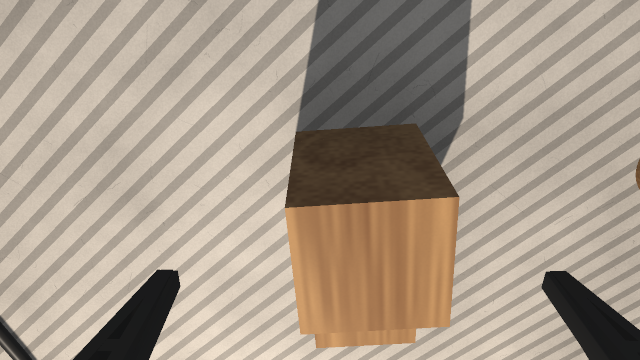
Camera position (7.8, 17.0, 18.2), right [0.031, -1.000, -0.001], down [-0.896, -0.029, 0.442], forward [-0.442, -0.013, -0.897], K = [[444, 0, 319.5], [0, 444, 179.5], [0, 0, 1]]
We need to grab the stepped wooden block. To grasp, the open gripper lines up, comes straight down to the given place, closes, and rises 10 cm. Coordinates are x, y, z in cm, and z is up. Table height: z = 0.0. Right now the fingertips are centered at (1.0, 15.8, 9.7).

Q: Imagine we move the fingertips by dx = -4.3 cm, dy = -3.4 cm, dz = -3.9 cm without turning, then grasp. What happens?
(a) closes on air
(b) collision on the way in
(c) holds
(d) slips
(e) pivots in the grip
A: b

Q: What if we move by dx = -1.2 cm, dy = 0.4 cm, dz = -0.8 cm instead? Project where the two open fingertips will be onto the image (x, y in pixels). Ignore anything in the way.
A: (177, 293) and (502, 294)

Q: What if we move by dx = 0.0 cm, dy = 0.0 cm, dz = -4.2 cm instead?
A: (216, 195) and (484, 196)

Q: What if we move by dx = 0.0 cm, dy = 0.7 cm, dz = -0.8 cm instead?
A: (161, 257) and (502, 258)

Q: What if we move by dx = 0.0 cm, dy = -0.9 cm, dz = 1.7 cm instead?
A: (202, 330) and (623, 331)

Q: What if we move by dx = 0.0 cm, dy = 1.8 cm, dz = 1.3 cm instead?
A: (76, 314) and (484, 315)

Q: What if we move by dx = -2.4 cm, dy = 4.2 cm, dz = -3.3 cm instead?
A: (88, 269) and (352, 270)
